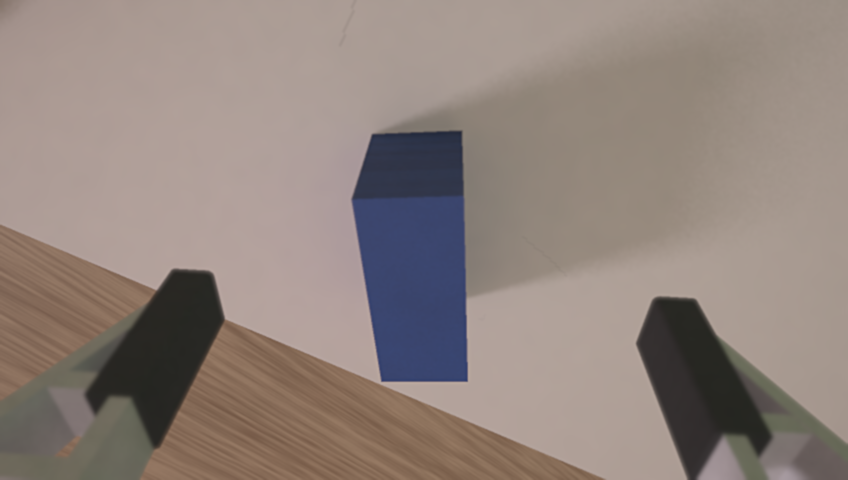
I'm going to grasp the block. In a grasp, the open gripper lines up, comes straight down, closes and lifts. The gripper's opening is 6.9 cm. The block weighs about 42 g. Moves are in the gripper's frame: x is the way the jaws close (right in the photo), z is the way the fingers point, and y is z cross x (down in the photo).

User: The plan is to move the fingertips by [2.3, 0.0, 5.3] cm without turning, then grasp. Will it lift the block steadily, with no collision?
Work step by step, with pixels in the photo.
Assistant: Open fingertips: [392, 157] and [674, 172]
Their height above the table: 1.1 cm
Way in: a finger hits the block at [352, 202].
Answer: No.

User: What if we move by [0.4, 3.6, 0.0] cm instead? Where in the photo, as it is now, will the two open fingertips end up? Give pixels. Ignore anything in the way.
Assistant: [272, 431] and [612, 452]

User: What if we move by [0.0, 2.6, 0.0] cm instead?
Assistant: [245, 396] and [605, 418]

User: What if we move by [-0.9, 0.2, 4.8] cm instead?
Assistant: [257, 168] and [544, 184]
